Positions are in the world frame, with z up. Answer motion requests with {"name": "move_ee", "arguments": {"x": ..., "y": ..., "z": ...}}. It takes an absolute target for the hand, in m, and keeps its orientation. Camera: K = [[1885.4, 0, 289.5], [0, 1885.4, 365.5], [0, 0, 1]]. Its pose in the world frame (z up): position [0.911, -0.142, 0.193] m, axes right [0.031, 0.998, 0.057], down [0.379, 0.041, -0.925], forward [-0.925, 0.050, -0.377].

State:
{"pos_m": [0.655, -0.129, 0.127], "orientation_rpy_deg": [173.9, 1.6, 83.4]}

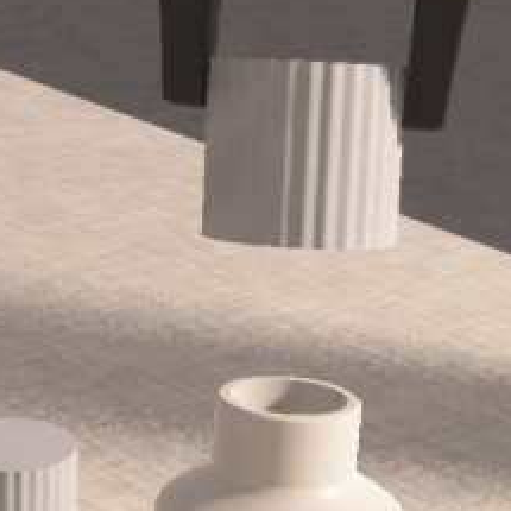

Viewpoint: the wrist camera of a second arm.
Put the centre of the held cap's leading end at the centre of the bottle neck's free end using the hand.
{"name": "move_ee", "arguments": {"x": 0.658, "y": -0.129, "z": 0.104}}
